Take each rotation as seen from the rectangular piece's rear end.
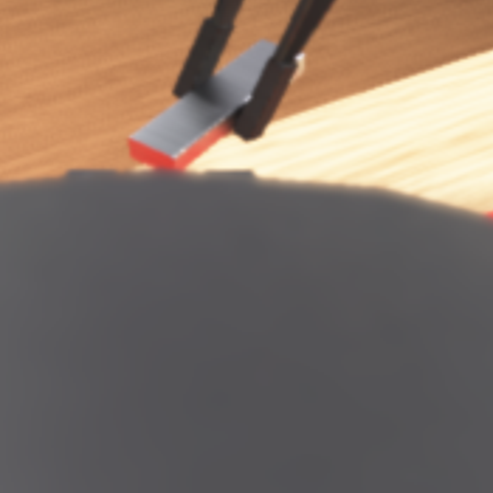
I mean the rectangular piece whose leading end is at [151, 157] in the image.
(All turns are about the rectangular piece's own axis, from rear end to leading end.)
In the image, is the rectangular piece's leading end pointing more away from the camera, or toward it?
toward
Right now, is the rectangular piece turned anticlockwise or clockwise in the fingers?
clockwise
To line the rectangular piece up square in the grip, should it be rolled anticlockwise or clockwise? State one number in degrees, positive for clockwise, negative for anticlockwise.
-13
